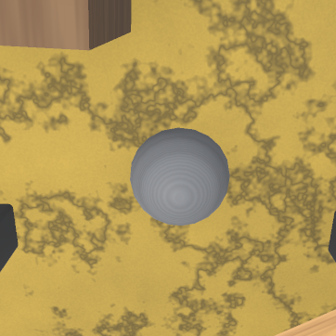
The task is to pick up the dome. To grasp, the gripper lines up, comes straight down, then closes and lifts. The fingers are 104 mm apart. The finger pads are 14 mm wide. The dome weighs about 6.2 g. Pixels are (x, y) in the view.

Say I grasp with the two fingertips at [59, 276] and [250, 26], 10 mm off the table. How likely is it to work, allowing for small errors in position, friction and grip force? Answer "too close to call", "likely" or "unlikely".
unlikely
